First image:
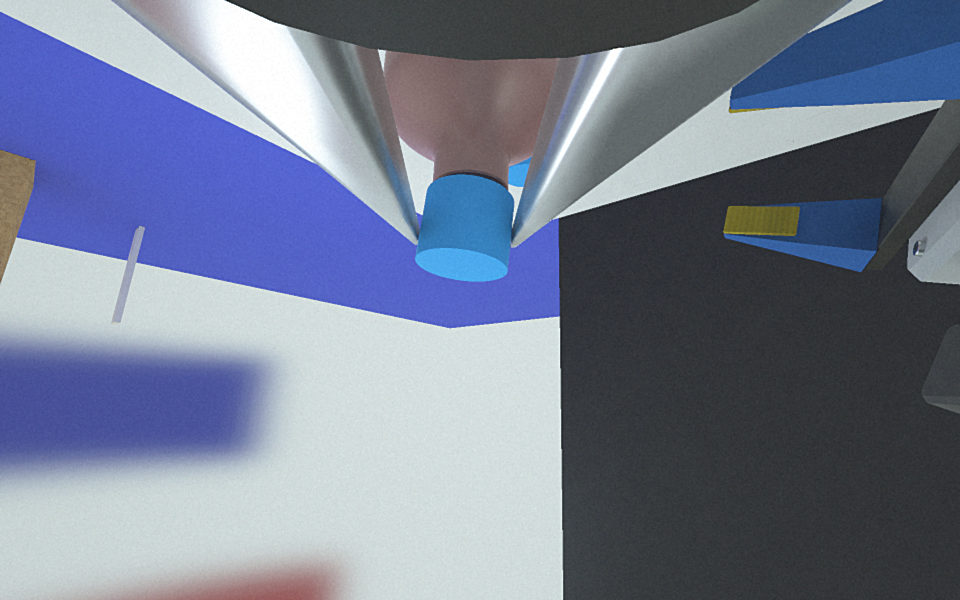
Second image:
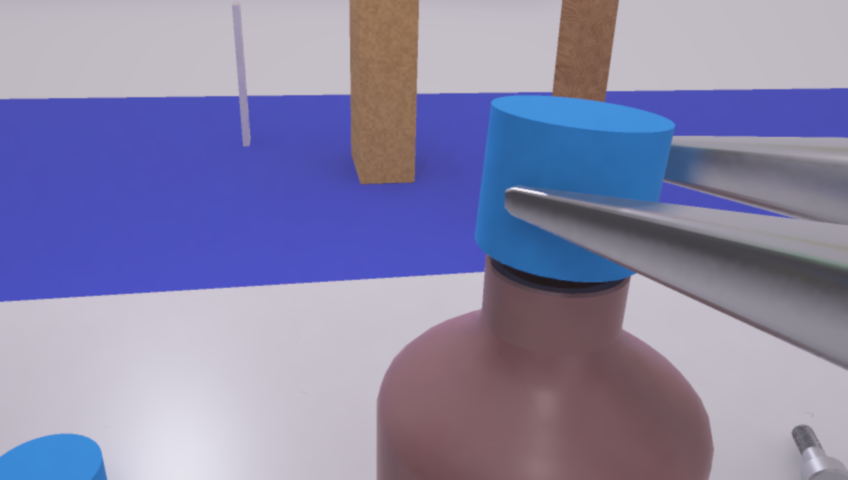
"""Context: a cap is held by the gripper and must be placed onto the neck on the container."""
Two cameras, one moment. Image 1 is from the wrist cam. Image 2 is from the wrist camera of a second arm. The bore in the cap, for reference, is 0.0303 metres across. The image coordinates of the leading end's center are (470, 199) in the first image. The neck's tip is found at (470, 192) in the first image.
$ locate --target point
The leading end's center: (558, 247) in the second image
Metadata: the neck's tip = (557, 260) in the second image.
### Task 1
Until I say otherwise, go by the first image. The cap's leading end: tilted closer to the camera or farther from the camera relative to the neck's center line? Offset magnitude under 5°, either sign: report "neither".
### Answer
neither

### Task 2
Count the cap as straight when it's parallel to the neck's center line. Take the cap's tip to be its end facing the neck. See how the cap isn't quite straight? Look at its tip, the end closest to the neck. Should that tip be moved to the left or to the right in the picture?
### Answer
Left

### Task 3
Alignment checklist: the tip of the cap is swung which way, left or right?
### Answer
right
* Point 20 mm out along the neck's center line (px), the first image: (468, 241)
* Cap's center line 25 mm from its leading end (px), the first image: (462, 260)
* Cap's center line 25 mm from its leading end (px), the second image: (579, 123)
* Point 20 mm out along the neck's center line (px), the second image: (569, 166)
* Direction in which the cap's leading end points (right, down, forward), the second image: [-0.09, 0.93, 0.36]
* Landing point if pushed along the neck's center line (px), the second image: (556, 260)
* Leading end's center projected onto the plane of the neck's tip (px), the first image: (470, 192)

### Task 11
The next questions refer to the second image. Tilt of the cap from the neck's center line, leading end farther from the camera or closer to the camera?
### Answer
Closer
